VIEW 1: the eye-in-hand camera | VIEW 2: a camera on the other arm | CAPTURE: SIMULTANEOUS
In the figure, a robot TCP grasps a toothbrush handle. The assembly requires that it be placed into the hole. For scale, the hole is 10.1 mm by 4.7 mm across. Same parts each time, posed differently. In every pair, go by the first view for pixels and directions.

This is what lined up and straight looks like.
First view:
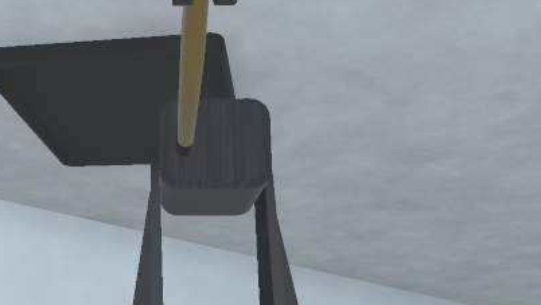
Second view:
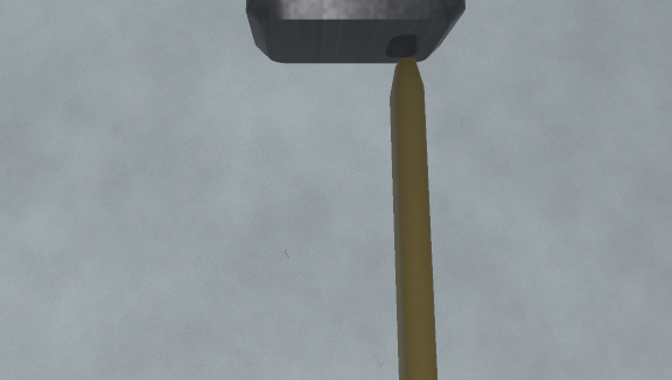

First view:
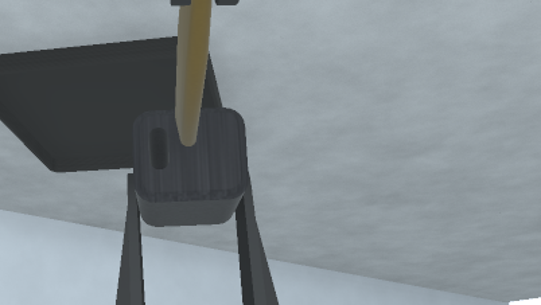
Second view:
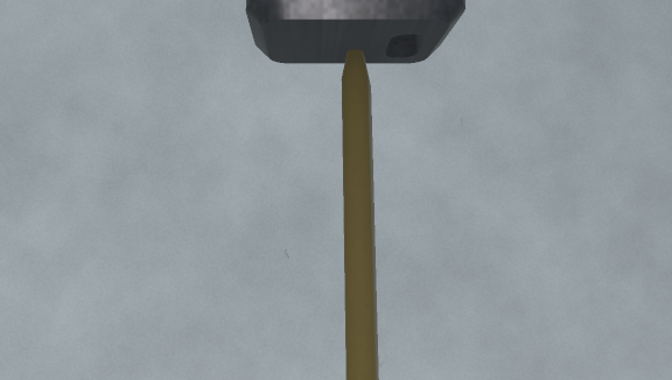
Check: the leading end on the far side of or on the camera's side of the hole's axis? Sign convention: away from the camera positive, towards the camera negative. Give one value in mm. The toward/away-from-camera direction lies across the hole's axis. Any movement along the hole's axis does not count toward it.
4

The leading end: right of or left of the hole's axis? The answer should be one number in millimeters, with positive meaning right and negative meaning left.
6

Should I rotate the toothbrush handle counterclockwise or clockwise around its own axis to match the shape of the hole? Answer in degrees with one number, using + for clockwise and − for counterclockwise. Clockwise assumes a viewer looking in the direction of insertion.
10

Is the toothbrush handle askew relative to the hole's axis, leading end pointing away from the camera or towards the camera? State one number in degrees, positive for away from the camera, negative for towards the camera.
0

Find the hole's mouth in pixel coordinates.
(159, 148)

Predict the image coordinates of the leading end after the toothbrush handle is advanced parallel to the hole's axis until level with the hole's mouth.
(185, 133)

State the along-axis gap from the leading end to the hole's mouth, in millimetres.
0 mm

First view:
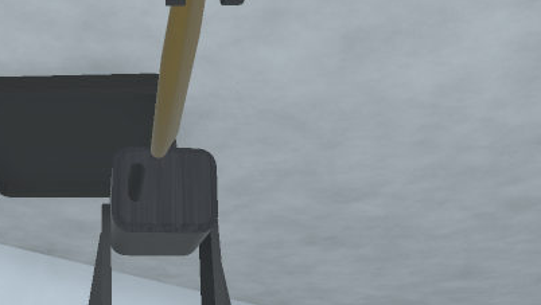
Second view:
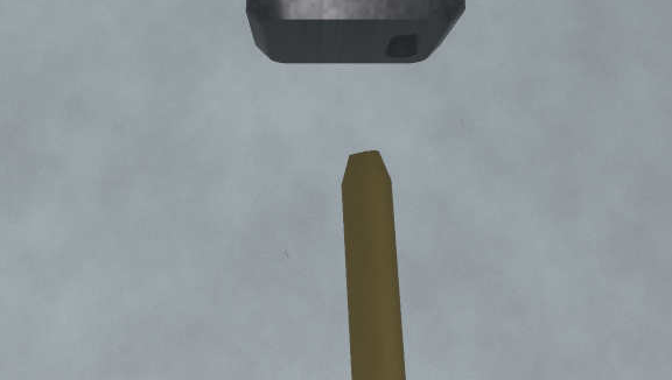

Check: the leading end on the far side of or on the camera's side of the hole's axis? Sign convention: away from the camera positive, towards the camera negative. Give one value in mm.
6

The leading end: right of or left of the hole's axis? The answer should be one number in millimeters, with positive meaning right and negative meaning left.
4

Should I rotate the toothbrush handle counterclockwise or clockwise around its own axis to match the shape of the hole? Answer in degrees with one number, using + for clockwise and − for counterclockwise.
-30

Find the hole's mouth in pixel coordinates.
(137, 182)

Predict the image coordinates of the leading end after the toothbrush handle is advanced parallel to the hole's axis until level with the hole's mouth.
(158, 164)

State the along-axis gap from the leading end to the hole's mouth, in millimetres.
14 mm

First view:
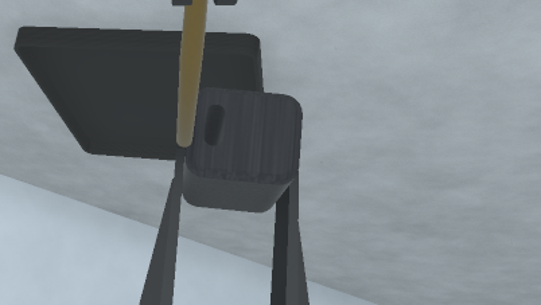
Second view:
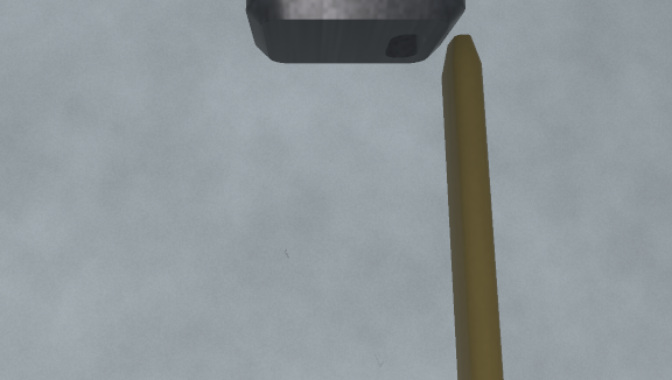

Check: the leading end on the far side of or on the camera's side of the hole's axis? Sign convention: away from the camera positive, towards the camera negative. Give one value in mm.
-3

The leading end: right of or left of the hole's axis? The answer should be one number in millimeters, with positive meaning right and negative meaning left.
-6

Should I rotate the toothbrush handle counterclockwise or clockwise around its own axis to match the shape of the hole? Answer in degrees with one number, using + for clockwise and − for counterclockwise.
0

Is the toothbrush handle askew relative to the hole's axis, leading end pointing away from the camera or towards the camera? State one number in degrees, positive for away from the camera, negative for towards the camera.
0

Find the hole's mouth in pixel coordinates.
(214, 124)

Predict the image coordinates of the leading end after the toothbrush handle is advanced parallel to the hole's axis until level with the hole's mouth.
(185, 133)

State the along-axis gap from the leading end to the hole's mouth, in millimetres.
0 mm

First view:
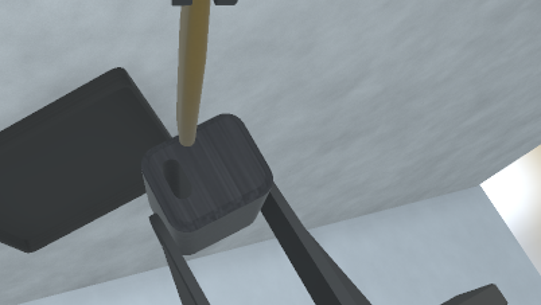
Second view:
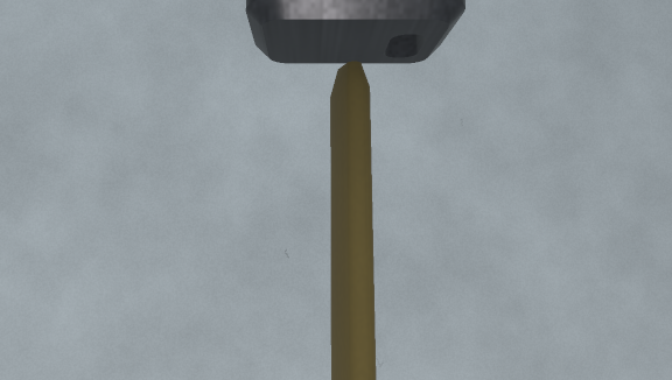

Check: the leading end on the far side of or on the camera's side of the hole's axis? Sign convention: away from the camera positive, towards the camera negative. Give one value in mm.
11

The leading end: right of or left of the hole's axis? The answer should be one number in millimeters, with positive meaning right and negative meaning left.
2

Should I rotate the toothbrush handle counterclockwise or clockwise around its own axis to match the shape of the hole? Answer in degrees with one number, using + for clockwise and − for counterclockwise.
-20

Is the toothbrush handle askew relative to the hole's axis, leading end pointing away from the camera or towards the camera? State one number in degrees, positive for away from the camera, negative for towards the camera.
2

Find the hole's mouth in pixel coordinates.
(176, 179)

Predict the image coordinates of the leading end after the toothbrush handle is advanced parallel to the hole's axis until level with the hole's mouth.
(185, 133)

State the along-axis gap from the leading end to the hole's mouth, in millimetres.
0 mm
